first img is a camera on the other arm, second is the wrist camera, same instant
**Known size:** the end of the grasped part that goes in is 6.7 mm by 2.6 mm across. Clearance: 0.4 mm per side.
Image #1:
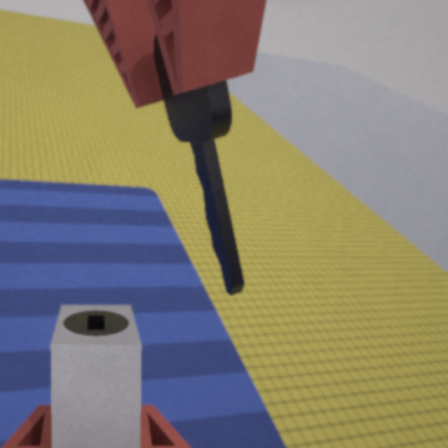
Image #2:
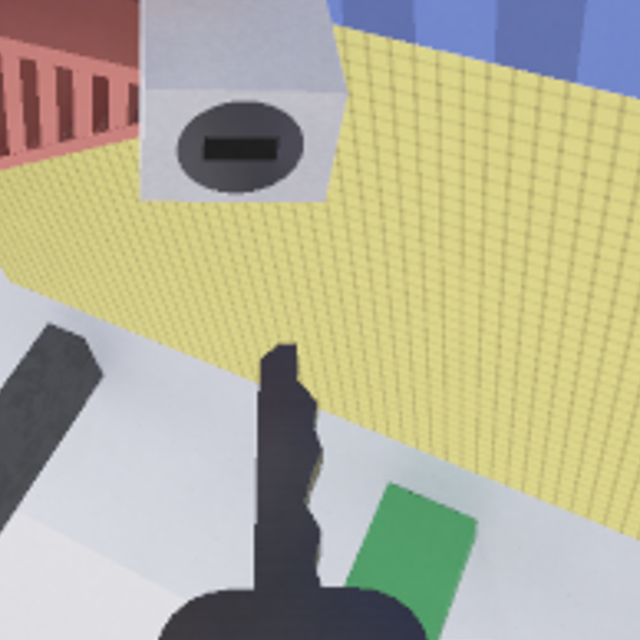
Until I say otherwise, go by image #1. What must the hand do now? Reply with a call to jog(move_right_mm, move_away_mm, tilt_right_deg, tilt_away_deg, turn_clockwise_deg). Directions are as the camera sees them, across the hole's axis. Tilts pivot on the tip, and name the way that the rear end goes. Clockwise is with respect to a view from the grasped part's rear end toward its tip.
jog(-27.5, -13.6, 14, 11, 7)
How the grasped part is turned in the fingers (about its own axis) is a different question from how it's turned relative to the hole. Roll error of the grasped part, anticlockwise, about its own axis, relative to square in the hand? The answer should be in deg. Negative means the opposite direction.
0.0
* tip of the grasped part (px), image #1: (233, 292)
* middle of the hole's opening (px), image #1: (96, 322)
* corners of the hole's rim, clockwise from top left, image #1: (87, 315), (104, 315), (105, 330), (87, 330)
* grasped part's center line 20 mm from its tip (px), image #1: (214, 204)
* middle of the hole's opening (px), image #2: (240, 149)
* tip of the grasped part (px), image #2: (288, 351)
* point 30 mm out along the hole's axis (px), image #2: (269, 421)
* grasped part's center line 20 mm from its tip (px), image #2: (290, 483)
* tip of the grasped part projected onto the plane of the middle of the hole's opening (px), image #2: (284, 326)
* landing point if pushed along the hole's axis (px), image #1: (233, 307)
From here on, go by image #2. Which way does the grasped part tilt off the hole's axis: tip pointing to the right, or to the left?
right
